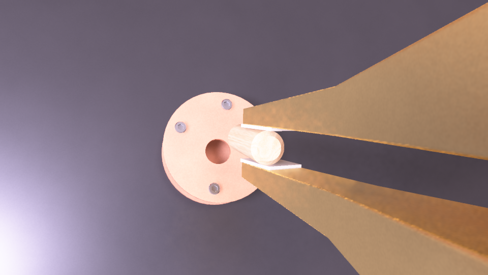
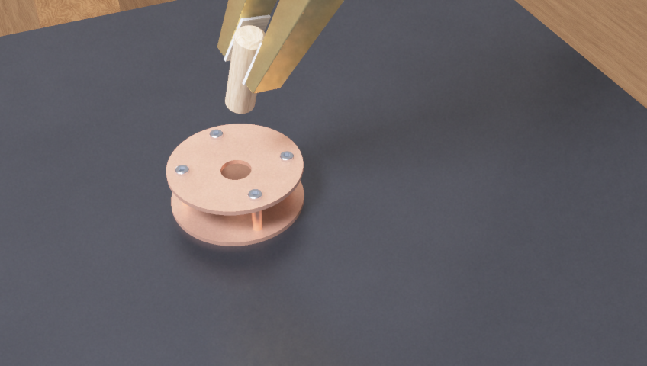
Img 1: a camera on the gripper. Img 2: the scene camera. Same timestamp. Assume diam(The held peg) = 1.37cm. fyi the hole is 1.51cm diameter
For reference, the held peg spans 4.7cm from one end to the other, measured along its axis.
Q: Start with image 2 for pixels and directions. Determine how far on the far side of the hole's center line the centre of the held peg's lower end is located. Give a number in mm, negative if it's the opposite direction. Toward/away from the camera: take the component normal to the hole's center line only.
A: 2.8

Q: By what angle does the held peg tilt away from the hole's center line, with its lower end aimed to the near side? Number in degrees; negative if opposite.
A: -15

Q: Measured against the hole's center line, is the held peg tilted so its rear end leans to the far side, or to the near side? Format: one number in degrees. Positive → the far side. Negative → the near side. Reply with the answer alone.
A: -15

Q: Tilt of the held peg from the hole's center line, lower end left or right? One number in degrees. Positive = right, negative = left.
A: -9

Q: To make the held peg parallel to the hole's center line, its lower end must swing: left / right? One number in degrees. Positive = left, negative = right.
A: -9
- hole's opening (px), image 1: (218, 151)
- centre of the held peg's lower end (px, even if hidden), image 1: (240, 137)
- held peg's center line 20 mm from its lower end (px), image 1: (251, 141)
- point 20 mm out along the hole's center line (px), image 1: (224, 144)
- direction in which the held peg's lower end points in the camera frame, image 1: [-0.25, -0.09, 0.96]
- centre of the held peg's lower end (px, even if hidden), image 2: (239, 104)
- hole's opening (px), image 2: (236, 169)
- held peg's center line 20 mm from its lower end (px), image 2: (244, 76)
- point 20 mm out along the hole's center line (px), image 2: (233, 137)
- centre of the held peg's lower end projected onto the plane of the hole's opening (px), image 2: (244, 165)
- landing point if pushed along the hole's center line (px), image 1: (226, 150)
